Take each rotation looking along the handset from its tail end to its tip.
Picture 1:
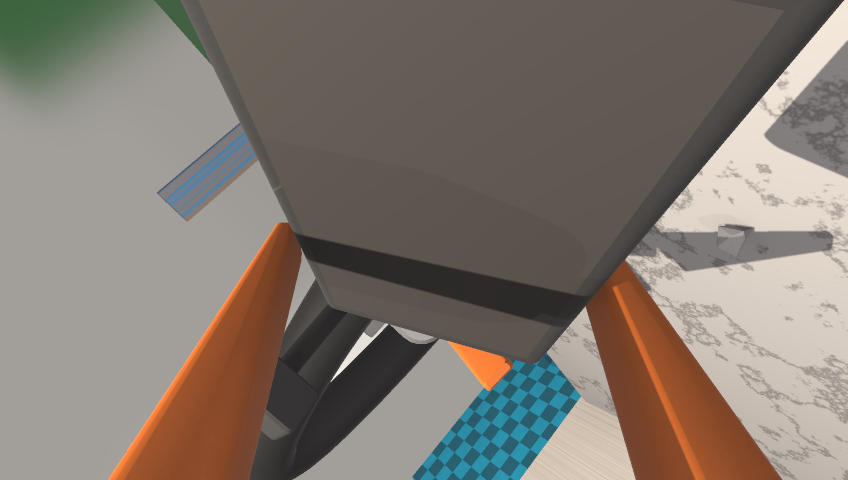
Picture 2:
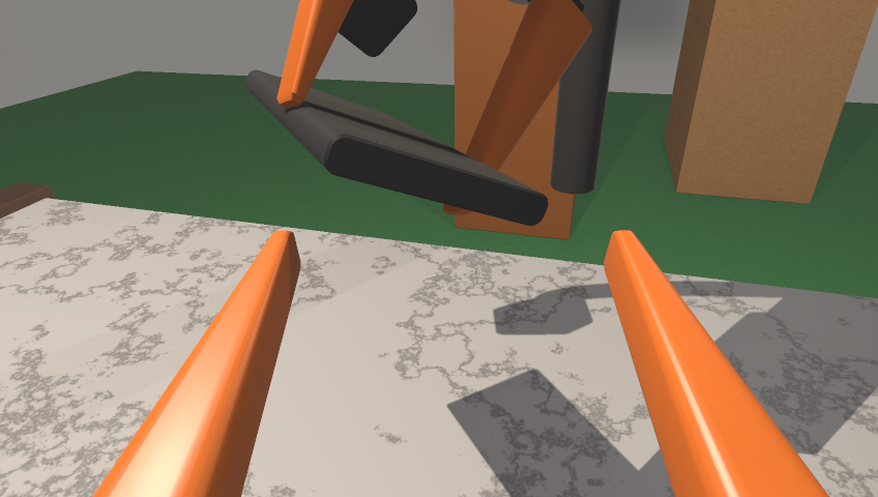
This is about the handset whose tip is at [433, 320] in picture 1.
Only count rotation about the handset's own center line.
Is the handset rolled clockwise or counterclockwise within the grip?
Clockwise
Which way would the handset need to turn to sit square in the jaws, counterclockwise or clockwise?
Counterclockwise
